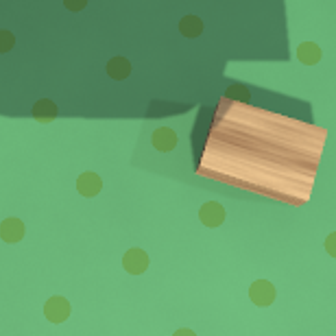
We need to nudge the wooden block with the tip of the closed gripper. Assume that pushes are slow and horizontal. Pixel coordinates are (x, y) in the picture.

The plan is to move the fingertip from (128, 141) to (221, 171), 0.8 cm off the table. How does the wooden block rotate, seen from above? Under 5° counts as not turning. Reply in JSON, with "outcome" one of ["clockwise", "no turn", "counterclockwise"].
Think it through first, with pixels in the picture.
In the picture, it goes mostly right.
The center of mass is at (260, 152).
The push's line passes below the center of mass.
Pushing right, below the center of mass, turns it counterclockwise.
Answer: {"outcome": "counterclockwise"}
